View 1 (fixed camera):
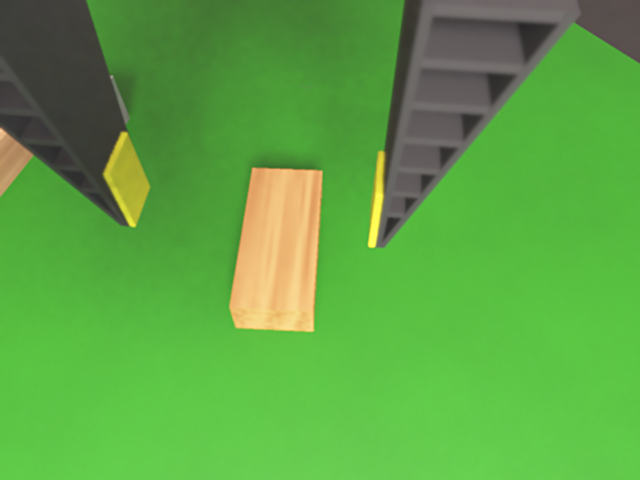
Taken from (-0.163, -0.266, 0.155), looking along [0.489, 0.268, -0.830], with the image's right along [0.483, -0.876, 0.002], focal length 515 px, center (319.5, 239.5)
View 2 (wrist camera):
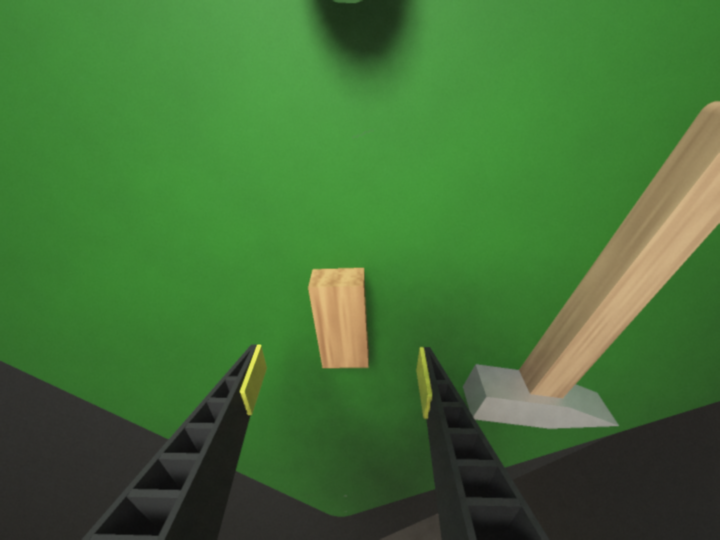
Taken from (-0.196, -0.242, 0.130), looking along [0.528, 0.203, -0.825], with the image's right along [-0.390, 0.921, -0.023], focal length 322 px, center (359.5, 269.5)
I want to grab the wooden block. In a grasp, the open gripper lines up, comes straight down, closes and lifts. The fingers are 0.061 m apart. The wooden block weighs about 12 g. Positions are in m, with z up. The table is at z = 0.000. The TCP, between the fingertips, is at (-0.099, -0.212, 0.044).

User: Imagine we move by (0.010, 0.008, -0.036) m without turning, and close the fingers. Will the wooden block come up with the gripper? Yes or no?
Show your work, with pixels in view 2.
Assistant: Open fingertips: (293, 317) and (412, 318)
Their height above the table: 0.008 m
Way in: clear.
The fingers overlap it by 0.007 m from their tips.
Width at the pads: 0.025 m
Once gripped, the pads press on it head-on.
Weight: about 12 g
Center of mass: (342, 321), 0.003 m horizontally from the middle of where it's gripped
The pads can hold that.
Answer: Yes
